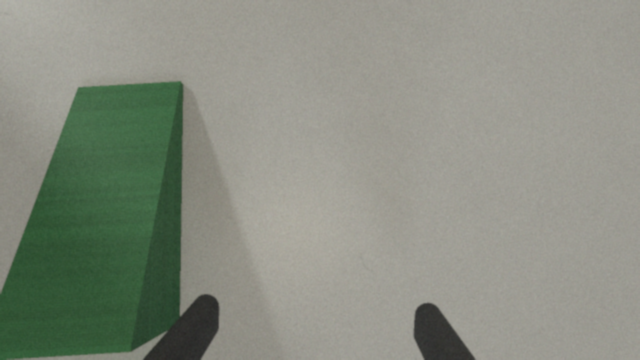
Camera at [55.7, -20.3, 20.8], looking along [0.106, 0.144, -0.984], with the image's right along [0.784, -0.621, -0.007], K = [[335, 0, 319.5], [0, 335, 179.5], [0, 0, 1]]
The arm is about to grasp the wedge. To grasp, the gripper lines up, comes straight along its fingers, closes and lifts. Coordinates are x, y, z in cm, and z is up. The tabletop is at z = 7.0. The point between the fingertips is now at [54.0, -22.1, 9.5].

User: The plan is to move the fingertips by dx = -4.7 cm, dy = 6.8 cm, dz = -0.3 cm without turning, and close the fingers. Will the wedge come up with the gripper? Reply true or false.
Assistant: true
